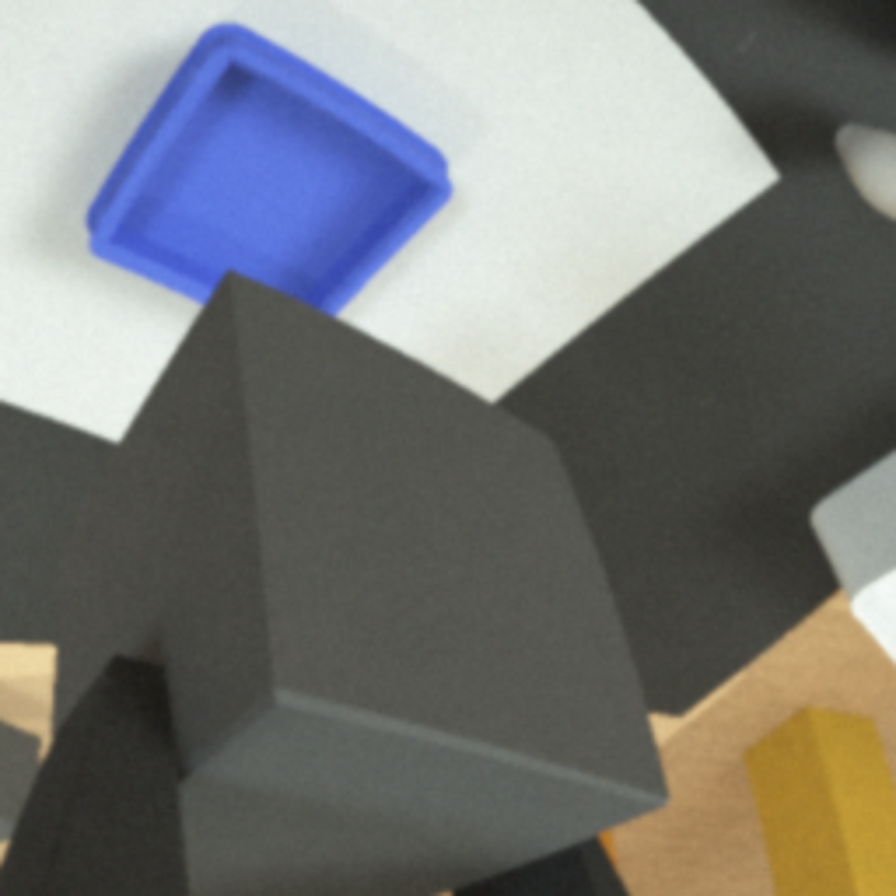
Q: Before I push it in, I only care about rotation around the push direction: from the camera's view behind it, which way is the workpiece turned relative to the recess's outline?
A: Counterclockwise
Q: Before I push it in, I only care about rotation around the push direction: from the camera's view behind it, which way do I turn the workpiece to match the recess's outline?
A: Clockwise
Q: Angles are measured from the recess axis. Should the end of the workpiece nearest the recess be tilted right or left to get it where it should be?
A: right
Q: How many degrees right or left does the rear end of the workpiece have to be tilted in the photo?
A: 2° left.
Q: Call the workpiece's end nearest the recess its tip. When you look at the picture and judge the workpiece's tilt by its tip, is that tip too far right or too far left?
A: The tip is too far left.
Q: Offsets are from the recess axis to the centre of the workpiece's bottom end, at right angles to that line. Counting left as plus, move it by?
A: -1.3 mm
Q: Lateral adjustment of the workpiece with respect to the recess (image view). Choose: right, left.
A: Right
